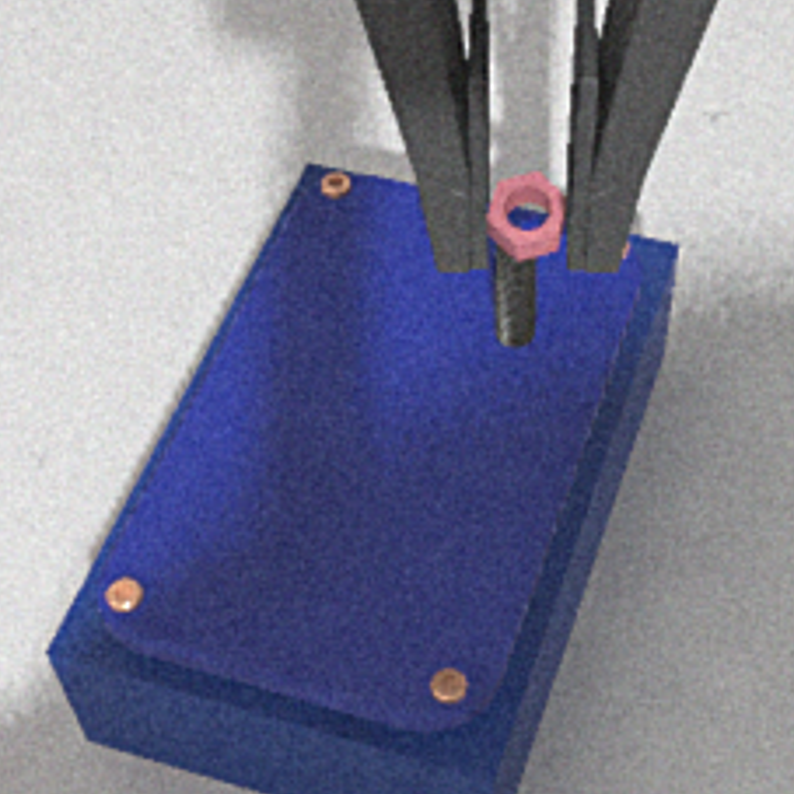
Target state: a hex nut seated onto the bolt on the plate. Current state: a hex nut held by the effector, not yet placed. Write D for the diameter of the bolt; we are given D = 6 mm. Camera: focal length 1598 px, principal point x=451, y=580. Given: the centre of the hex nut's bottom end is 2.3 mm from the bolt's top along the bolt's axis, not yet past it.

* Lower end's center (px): x=528, y=225
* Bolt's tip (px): x=517, y=243
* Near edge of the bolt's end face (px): x=516, y=259
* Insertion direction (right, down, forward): [0.02, 0.54, 0.84]
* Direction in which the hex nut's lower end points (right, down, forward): [0.06, 0.22, 0.97]
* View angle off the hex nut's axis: 25.0°
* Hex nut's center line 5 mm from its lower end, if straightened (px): x=528, y=197

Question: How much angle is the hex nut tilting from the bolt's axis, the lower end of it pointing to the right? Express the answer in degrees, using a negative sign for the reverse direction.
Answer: 1.5

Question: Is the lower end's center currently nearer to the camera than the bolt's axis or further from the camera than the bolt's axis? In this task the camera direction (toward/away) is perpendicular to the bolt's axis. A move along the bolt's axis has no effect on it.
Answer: Further

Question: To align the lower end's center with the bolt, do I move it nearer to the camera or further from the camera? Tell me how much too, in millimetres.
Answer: 1 mm nearer

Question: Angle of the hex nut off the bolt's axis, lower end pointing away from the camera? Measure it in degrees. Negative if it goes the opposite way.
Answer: 20.1

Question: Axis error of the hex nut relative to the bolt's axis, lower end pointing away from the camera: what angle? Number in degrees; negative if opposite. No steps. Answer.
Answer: 20.1

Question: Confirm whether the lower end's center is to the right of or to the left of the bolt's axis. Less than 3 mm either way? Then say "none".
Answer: none

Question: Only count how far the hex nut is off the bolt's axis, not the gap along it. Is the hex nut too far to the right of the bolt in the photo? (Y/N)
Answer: Y
